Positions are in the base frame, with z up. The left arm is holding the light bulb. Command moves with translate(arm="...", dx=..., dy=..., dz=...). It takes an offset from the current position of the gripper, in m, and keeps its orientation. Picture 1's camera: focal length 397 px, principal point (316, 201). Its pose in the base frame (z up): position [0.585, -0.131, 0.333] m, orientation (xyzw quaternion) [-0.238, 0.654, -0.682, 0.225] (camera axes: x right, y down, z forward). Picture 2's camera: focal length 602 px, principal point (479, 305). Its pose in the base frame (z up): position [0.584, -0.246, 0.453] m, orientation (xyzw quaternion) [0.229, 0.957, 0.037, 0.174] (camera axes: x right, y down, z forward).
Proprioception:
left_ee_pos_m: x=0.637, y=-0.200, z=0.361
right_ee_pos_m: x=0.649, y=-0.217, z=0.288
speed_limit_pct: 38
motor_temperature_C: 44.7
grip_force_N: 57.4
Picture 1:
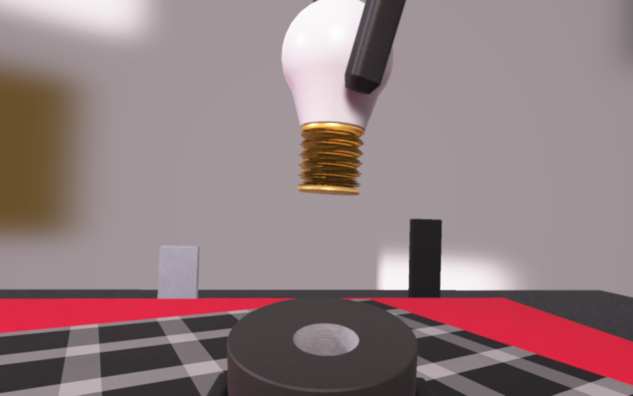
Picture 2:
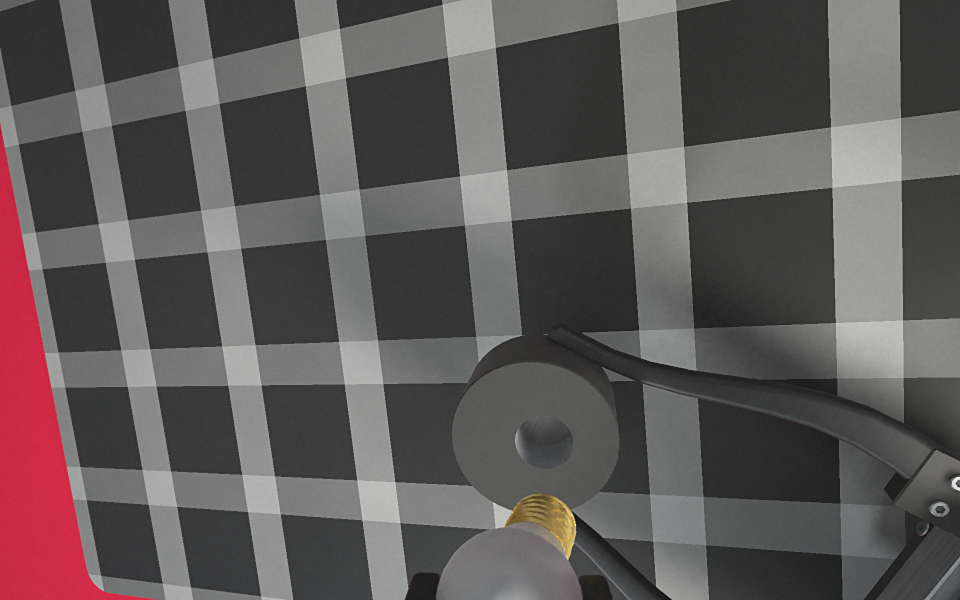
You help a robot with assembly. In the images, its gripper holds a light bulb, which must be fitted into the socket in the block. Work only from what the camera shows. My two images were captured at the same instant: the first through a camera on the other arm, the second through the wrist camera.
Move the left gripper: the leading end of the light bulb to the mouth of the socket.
translate(arm="left", dx=0.005, dy=-0.007, dz=-0.034)
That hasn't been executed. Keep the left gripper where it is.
translate(arm="left", dx=0.000, dy=0.000, dz=0.000)
